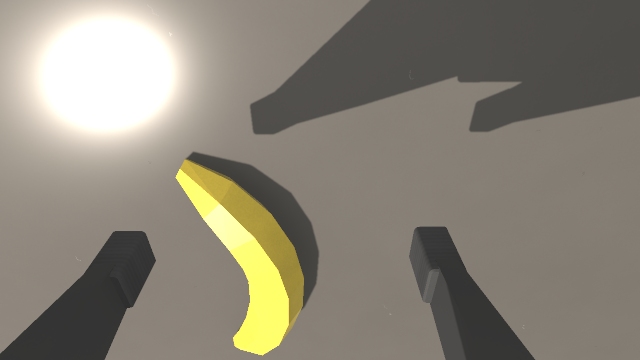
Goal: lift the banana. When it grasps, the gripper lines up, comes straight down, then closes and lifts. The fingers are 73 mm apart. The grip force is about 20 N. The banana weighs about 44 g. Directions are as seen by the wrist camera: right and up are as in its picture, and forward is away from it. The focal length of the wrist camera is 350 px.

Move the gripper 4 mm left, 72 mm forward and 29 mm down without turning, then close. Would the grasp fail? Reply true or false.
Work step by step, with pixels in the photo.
Open fingertips: [213, 278] and [363, 276]
Their height above the table: 8 mm
Way in: clear.
The fingers overlap it by 15 mm from their tips.
Width at the pads: 27 mm
Once gripped, the pads press on it head-on.
Weight: about 44 g
Center of mass: [261, 279], 7 mm horizontally from the middle of where it's gripped
The pads can hold that.
Answer: false

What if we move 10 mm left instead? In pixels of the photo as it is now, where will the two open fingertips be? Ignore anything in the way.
[117, 246] and [377, 242]

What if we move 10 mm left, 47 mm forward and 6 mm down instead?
[182, 238] and [358, 236]

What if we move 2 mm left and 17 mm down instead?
[143, 305] and [402, 301]

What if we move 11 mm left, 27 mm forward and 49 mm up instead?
[156, 95] and [360, 93]

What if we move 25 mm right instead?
[240, 246] and [498, 242]

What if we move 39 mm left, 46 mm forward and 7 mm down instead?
[110, 242] and [288, 240]

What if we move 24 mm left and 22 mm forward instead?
[112, 234] and [324, 231]

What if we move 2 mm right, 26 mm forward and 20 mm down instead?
[193, 289] and [398, 286]
